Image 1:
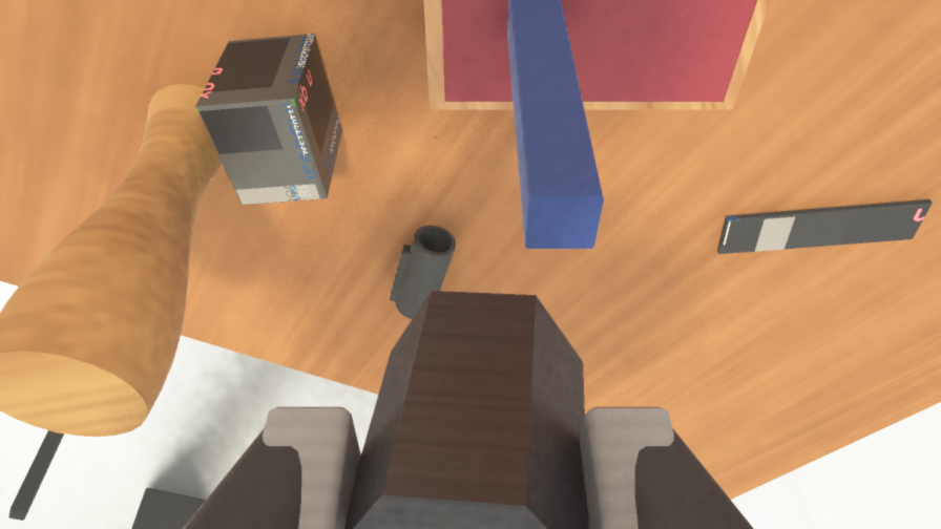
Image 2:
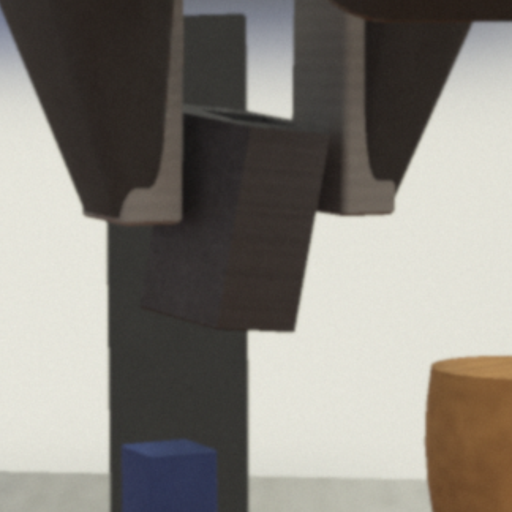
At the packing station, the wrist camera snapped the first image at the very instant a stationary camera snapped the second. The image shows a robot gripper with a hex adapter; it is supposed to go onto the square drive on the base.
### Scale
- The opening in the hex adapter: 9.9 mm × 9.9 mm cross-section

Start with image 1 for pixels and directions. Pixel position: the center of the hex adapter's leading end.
(485, 354)

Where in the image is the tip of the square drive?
(562, 223)

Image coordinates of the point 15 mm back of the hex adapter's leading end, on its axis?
(472, 459)

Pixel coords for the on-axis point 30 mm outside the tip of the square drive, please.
(592, 429)

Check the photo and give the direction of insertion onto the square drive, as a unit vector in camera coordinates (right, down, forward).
[0.00, -0.74, 0.68]

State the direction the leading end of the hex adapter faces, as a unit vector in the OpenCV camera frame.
[0.11, -0.62, 0.78]

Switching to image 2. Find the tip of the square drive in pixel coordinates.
(168, 448)

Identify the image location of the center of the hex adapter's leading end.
(217, 312)

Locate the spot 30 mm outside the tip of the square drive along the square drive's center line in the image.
(166, 215)

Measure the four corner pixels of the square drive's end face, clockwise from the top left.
(119, 444), (185, 439), (218, 451), (150, 457)

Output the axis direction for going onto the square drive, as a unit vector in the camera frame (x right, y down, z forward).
[0.02, 1.00, 0.10]

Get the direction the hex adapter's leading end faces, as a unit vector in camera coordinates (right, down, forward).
[-0.14, 0.97, 0.20]

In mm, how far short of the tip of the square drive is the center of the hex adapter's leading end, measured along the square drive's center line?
16 mm

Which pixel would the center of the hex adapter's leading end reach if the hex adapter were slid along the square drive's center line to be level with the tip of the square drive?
(218, 433)

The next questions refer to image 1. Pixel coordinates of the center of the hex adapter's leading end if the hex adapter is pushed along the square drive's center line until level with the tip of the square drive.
(483, 257)

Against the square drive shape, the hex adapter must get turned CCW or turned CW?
CW

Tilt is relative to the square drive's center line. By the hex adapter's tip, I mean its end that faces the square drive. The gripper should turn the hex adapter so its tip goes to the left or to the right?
So the tip goes to the left.

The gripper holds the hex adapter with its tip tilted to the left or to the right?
The tip is tilted to the right.

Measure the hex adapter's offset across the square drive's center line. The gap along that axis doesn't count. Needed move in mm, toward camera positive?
5 mm

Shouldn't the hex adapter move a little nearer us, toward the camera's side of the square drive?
Yes

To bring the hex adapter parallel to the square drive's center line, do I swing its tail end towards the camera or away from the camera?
away

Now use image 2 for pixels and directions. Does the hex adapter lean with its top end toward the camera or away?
toward

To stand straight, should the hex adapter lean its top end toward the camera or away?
away
